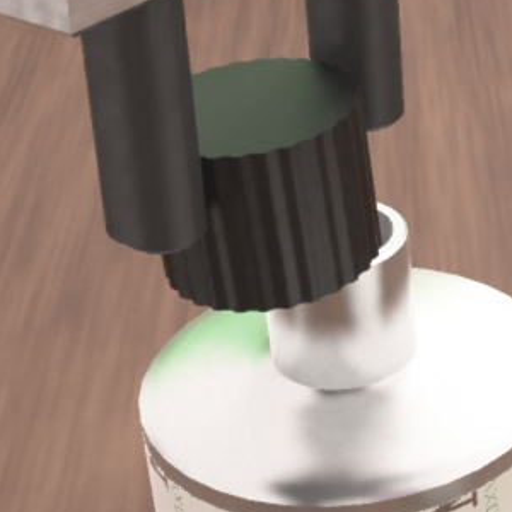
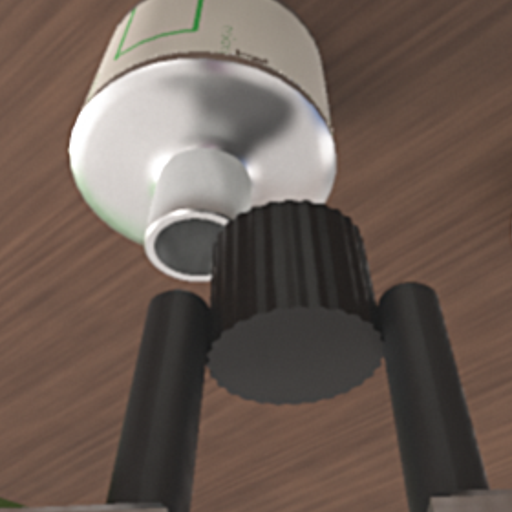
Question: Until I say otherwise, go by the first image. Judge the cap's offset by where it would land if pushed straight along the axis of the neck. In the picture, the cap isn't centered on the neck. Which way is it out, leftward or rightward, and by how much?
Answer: Leftward, 7.8 mm
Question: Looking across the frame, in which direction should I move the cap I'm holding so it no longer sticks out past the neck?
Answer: To the right.
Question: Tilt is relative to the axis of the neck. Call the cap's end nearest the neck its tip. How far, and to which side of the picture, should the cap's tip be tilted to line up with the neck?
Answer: 2° to the left
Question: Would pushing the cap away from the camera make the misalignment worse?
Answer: No
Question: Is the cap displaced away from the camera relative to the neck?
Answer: No
